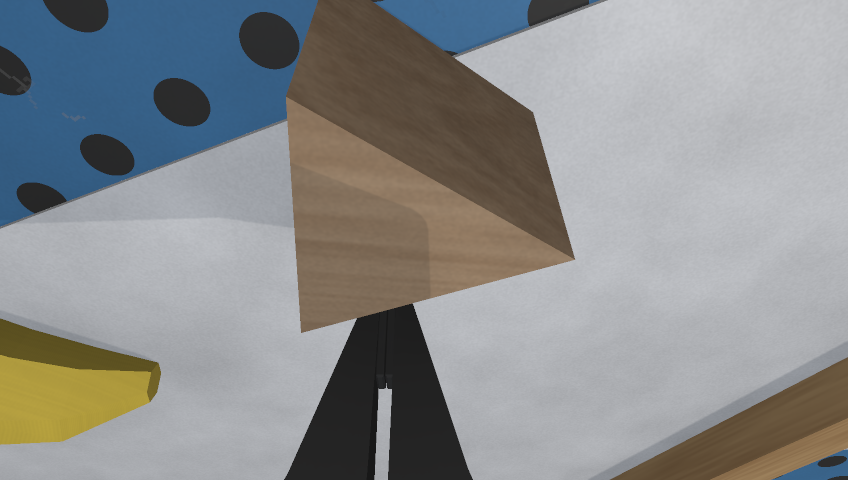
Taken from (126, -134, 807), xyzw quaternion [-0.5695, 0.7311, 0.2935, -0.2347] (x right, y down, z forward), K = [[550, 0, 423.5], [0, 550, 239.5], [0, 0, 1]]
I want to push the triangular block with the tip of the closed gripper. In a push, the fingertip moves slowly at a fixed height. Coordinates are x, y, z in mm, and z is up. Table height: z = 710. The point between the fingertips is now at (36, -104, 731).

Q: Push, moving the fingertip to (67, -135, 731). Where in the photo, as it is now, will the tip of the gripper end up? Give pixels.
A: (507, 170)

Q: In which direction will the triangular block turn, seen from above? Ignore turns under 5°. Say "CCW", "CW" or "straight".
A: CCW

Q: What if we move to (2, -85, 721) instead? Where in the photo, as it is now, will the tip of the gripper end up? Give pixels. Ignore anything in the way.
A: (358, 363)

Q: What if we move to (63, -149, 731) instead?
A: (591, 169)

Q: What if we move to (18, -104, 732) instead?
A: (410, 354)

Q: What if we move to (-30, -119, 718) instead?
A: (497, 397)

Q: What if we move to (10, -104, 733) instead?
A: (418, 379)

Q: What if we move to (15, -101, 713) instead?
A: (399, 304)
